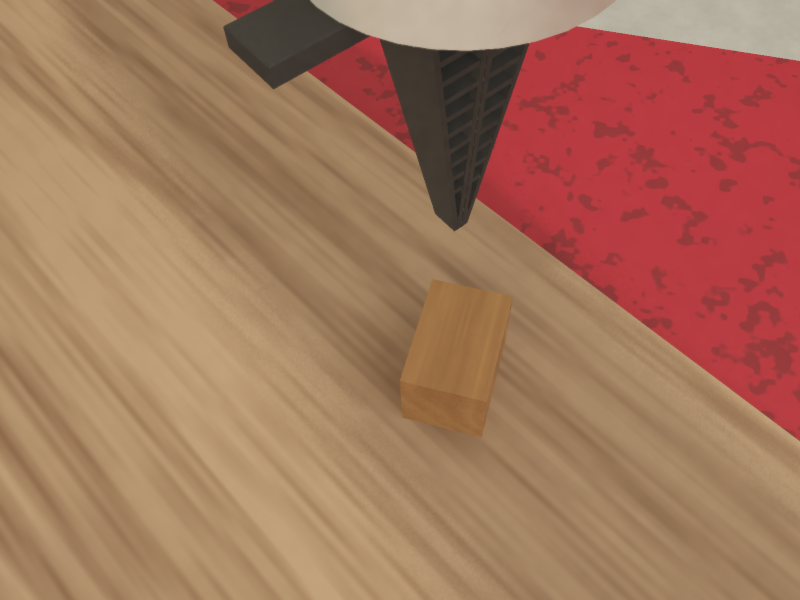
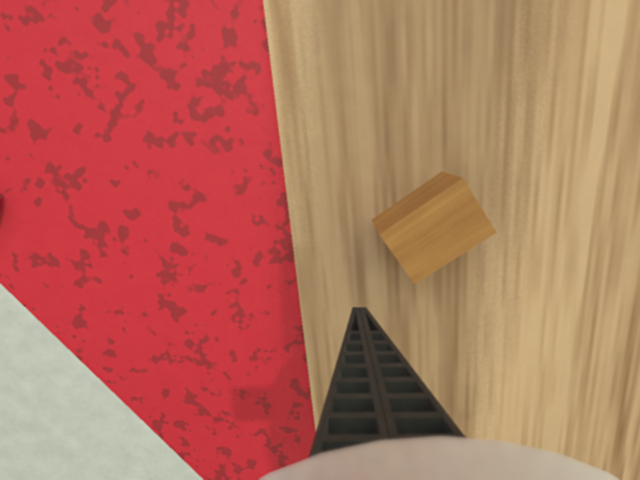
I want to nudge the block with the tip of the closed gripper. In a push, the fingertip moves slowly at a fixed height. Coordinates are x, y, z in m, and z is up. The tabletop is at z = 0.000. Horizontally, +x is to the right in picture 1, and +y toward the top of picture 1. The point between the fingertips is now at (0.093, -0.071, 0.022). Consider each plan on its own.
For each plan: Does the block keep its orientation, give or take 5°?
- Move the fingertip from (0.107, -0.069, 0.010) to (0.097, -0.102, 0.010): Yes
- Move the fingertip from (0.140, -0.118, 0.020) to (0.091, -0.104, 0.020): No
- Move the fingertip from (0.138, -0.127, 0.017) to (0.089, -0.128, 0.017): No
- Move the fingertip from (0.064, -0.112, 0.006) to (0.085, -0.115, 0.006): Yes
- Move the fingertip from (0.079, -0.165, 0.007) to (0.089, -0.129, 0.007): Yes
